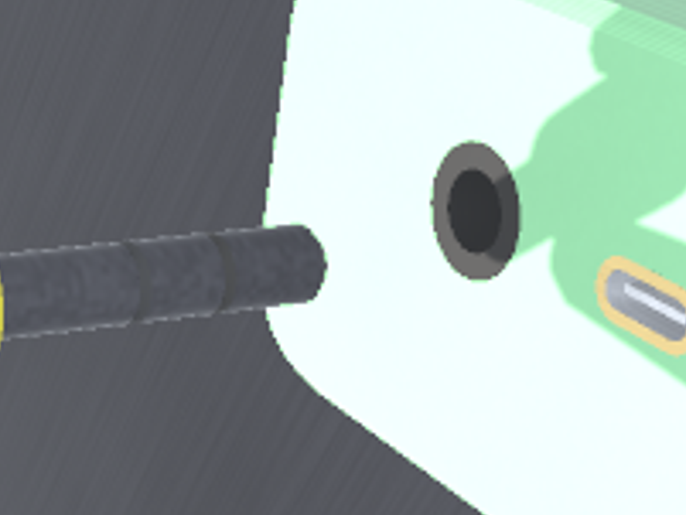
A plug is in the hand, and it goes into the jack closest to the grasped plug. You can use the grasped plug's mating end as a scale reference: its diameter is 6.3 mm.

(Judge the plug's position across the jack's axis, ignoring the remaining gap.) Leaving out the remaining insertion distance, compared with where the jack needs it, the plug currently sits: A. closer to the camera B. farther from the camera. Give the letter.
B

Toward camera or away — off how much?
1.4 mm away from the camera.

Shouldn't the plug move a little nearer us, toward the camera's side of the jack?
Yes

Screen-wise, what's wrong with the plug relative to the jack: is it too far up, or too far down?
It's too far down on the screen.

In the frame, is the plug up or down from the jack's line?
It's down from the line in the frame.

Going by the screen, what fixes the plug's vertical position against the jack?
Bring it higher
